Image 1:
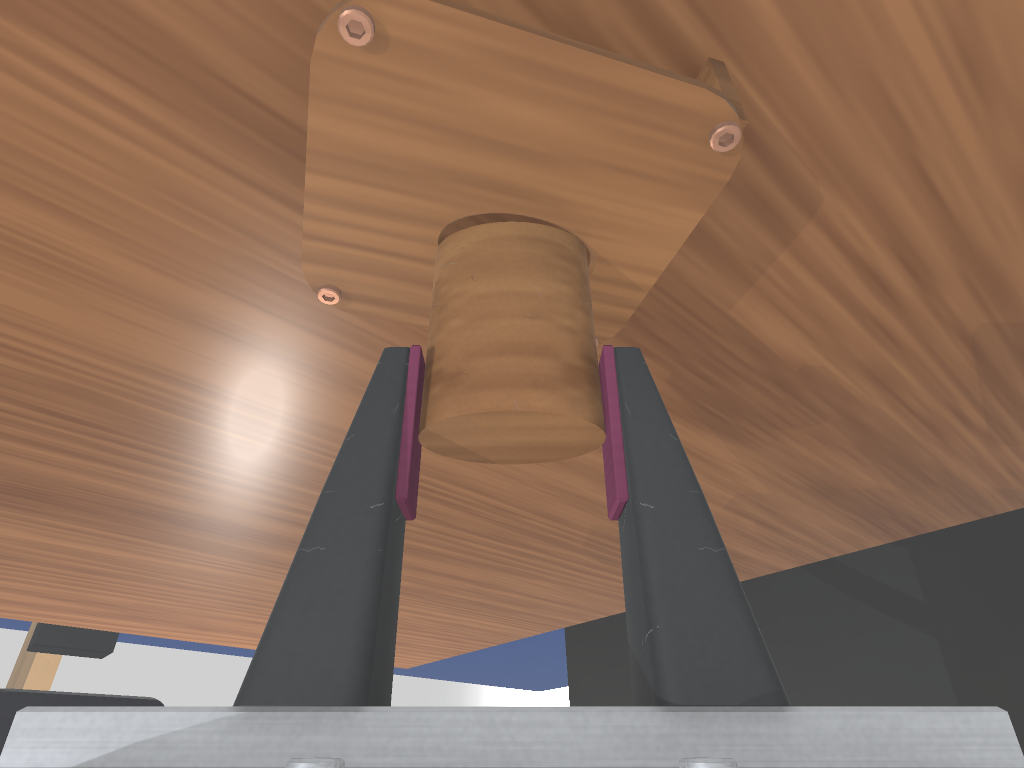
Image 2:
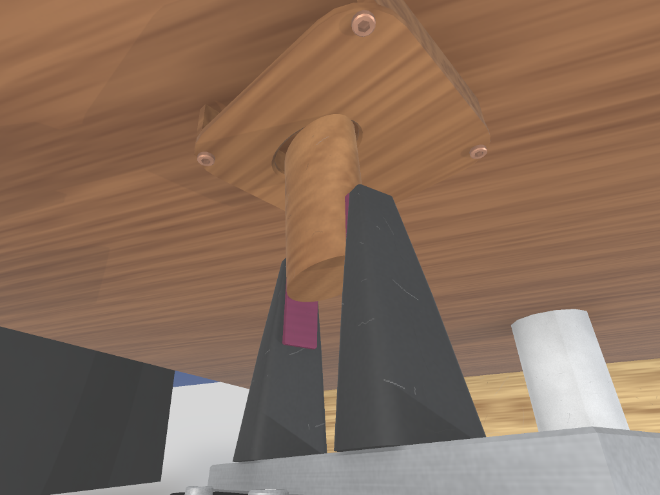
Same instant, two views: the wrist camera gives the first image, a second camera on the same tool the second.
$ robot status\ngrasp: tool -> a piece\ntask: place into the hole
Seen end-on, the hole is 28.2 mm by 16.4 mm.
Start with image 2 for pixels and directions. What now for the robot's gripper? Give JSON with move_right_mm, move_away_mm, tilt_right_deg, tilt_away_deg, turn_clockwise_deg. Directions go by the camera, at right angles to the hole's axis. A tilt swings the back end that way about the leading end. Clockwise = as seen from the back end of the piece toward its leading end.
{"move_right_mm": -0.8, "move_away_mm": 1.1, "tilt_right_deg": -1, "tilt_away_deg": 1, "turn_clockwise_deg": 18}
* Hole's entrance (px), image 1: [518, 254]
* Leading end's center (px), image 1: [511, 255]
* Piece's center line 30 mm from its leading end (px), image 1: [511, 390]
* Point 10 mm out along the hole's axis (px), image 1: [520, 295]
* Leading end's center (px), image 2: [318, 150]
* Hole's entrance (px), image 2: [315, 152]
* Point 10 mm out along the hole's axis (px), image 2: [316, 181]
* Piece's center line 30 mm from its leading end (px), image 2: [324, 247]
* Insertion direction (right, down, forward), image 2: [-0.05, -0.89, 0.46]
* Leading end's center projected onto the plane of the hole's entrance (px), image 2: [318, 149]
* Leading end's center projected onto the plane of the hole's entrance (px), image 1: [511, 254]
